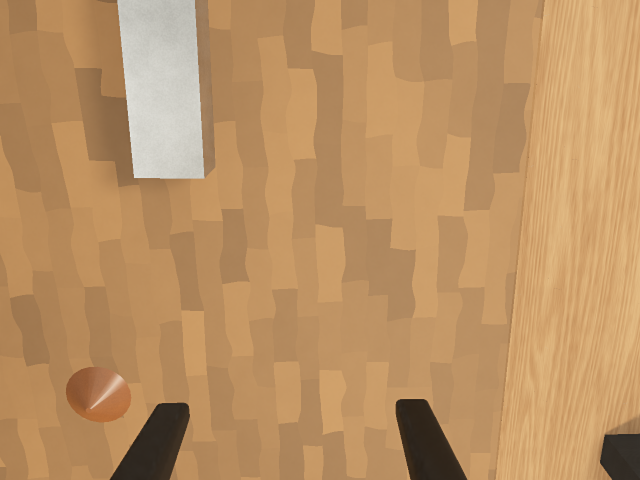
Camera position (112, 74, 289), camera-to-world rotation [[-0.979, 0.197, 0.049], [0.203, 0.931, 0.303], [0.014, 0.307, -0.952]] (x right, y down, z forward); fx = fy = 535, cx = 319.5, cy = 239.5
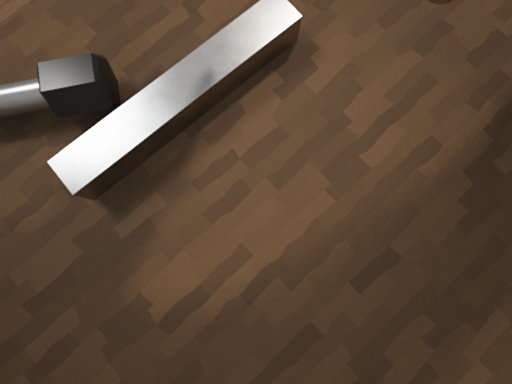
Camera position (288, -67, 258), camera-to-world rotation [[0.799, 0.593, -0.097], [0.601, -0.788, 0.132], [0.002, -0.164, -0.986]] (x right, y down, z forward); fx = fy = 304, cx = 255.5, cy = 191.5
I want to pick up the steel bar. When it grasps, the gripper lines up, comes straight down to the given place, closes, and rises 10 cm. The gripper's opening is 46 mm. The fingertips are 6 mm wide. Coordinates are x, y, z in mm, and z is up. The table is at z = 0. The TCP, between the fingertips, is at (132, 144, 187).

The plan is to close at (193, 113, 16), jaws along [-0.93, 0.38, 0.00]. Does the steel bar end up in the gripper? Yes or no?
No
